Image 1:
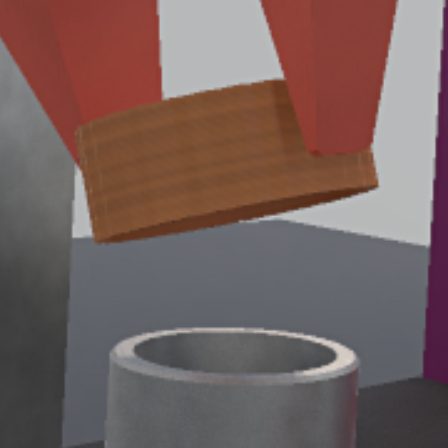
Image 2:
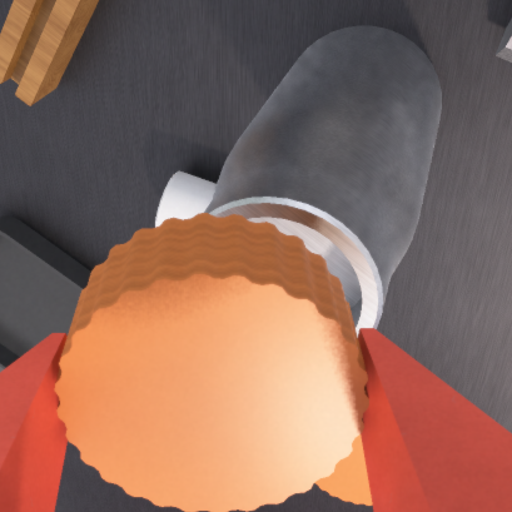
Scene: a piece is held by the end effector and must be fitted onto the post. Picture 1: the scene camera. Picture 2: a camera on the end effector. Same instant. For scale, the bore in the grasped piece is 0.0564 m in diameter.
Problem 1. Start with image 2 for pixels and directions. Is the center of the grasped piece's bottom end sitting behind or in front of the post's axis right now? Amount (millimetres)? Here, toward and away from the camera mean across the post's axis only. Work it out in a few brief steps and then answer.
Image 2: leading end at [212, 337], post at [274, 294]
Image 1: leading end at [238, 215], post at [236, 351]
Let g be the gap along the axis, d the offset away from image 2's camera, and s the offset to the right in image 2
s ≈ -8.9 mm
In image 2 it looks 14.5 mm out along the axis: 0.6 g + 0.8 d + 0.03 s = 14.5
In image 1 it looks 28.8 mm out along the axis: 0.98 g + 0.08 d + 0.19 s = 28.8
Solving: g = 31.5 mm, d = -5.2 mm
Final answer: In front, 5.2 mm
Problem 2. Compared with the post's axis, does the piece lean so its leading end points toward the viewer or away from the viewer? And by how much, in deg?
Away, 8°
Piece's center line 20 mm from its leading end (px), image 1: [221, 123]
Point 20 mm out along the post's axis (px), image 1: [241, 261]
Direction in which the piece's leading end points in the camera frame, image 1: [0.20, 0.97, -0.12]
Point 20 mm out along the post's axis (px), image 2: [254, 339]
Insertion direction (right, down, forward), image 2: [0.33, -0.58, 0.74]
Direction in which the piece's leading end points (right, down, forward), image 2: [0.04, -0.57, 0.82]
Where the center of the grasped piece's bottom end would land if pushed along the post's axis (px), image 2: [250, 265]
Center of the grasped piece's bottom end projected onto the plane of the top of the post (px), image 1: [230, 361]
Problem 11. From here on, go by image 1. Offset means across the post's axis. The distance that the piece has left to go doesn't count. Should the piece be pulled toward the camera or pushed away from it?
pushed
